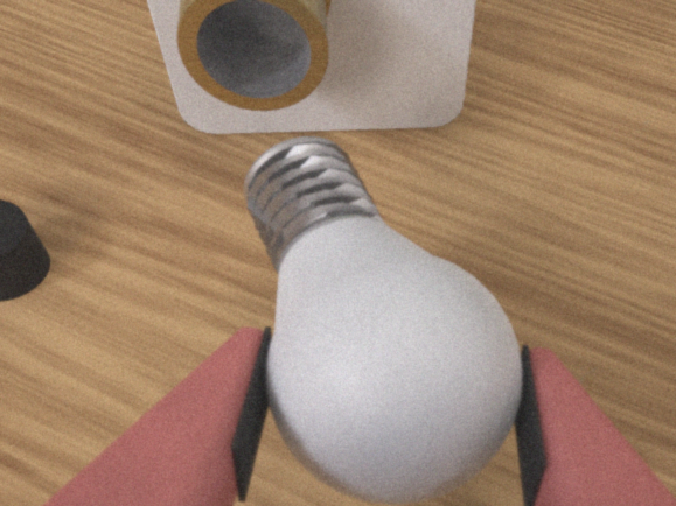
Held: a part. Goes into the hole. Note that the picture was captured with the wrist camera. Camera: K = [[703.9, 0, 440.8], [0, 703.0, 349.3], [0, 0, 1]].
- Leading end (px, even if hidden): [297, 179]
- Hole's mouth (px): [254, 52]
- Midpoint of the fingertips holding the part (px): [396, 362]
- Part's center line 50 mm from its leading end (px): [384, 353]
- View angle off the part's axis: 46°
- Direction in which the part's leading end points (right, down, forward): [-0.43, -0.78, 0.45]
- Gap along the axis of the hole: 40.5 mm
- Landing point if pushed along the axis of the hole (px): [292, 66]
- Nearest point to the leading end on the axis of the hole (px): [253, 166]
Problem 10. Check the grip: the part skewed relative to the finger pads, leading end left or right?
Left
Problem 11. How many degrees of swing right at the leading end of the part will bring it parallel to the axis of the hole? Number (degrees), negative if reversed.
18
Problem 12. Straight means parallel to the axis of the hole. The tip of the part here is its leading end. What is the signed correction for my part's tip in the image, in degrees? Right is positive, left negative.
18°
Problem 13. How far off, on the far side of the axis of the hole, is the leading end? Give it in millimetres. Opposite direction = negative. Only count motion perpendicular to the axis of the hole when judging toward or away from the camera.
3.3
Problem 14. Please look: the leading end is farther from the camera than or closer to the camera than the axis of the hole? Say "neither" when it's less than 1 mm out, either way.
Farther
